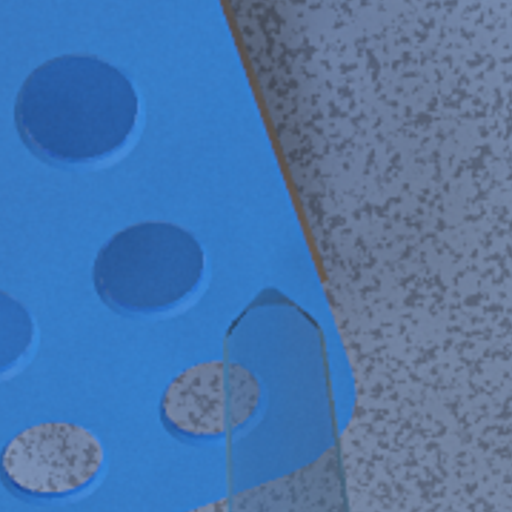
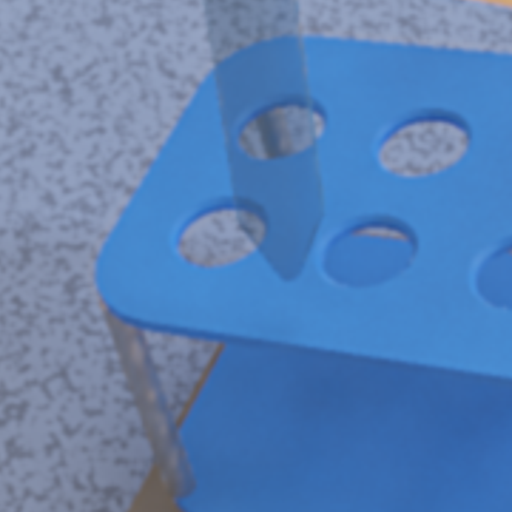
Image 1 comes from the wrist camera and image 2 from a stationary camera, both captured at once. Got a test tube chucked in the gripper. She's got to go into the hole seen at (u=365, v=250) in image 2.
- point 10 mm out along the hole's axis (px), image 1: (162, 314)
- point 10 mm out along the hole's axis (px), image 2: (352, 201)

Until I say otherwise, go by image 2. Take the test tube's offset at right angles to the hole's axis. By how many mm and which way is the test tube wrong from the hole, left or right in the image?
11.7 mm left

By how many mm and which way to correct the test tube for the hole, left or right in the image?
11.7 mm right
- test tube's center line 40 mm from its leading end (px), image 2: (256, 44)
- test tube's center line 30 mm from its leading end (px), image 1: (282, 443)
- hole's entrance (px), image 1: (153, 272)

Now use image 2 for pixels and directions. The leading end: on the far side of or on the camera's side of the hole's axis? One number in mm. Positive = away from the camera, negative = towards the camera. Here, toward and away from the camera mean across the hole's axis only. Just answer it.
-8.3

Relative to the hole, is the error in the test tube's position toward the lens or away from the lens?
Toward the lens
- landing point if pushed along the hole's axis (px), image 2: (299, 308)

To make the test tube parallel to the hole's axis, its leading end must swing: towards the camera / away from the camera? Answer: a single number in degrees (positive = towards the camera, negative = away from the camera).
-5
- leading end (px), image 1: (269, 297)
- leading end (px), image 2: (289, 274)
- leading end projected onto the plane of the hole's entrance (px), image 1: (260, 269)

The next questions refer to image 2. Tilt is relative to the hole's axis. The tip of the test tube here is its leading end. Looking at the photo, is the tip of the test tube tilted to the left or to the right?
To the left.

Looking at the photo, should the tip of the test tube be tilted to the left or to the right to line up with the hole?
To the right.

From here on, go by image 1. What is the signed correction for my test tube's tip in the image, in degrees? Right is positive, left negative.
-8°

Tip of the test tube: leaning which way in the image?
Right
